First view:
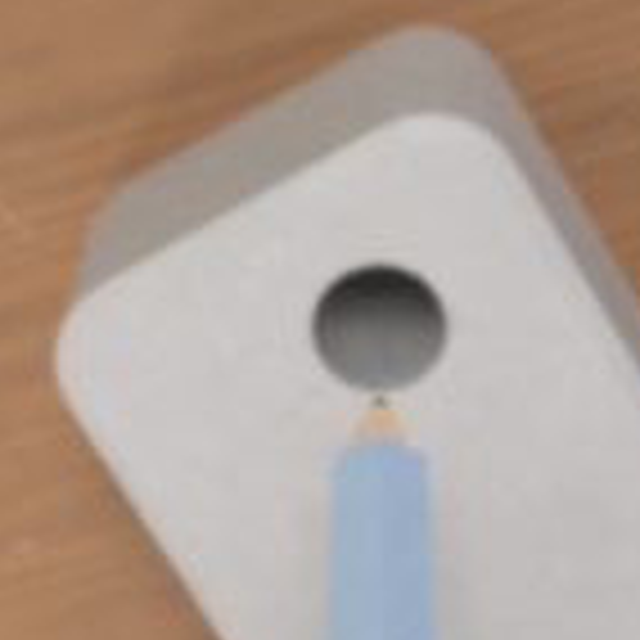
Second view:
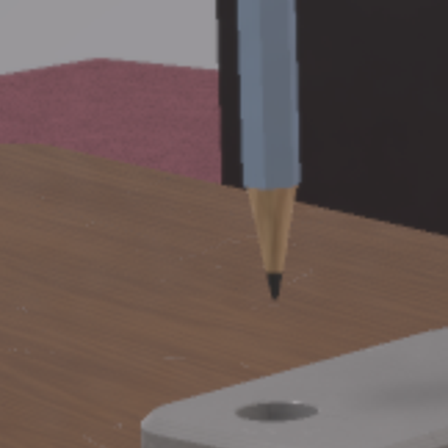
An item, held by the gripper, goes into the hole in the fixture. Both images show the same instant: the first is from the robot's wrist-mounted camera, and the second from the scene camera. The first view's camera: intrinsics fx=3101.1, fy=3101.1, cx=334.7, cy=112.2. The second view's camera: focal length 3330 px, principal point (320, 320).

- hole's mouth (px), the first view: (379, 329)
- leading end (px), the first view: (380, 400)
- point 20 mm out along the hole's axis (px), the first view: (380, 425)
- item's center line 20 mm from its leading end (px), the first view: (380, 508)
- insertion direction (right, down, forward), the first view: [0.01, -0.28, 0.96]
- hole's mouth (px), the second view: (276, 410)
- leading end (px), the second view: (275, 299)
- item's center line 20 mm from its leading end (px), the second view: (270, 145)
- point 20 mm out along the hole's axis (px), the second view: (272, 259)
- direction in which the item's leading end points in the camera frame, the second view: [0.03, 0.98, 0.22]
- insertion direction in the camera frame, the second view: [0.02, 0.98, 0.22]
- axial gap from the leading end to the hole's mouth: 14.7 mm
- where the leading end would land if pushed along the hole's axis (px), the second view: (278, 410)
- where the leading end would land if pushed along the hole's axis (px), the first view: (379, 332)
